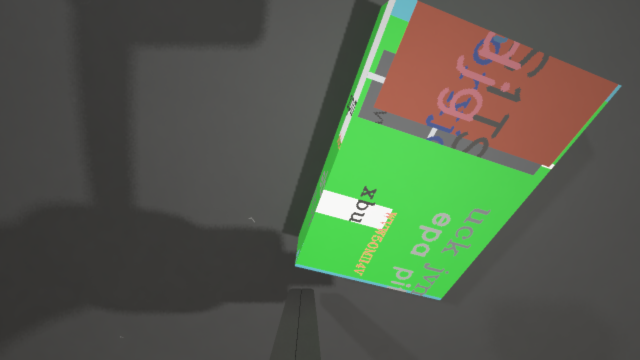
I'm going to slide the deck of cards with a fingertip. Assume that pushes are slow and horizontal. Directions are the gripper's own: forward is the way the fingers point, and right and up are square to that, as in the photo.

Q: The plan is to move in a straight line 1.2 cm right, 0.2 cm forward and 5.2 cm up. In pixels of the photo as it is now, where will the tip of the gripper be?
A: (328, 193)

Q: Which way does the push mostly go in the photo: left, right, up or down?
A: up

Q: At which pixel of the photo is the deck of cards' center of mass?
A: (416, 181)

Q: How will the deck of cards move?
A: It slides, and turns clockwise by about 20° (seen from above).
